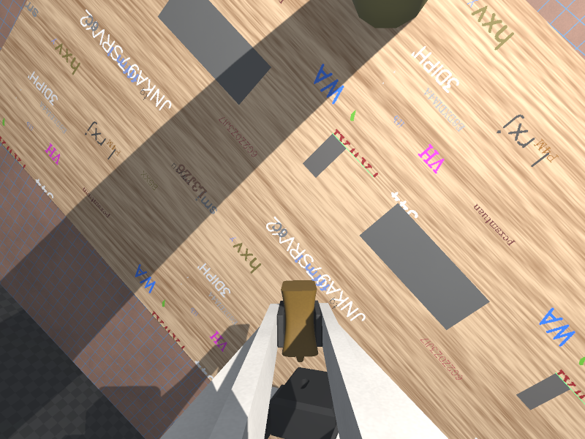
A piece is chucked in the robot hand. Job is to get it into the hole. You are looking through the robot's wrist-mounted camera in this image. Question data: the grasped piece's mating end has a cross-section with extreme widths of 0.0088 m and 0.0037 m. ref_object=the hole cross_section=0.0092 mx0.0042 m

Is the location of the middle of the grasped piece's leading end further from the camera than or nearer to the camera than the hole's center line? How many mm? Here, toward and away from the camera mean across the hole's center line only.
nearer, 12.0 mm

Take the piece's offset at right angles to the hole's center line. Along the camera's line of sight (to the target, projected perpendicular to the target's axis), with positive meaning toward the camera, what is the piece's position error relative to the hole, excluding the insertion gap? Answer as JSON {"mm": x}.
{"mm": 12.0}

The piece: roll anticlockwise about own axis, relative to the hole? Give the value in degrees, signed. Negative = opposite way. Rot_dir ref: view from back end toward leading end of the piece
21

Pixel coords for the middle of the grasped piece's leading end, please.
(300, 358)

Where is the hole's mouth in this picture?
(303, 383)

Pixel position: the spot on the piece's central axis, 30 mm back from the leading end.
(298, 291)

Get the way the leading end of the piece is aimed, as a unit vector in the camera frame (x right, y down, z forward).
[0.02, 1.00, -0.03]

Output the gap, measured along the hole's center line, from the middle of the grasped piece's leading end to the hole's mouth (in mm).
17.3 mm

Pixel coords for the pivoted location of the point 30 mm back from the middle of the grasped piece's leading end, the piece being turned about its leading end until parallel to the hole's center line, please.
(298, 291)

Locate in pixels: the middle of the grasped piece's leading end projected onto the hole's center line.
(302, 347)

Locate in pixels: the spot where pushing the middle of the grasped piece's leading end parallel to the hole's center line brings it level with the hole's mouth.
(301, 398)
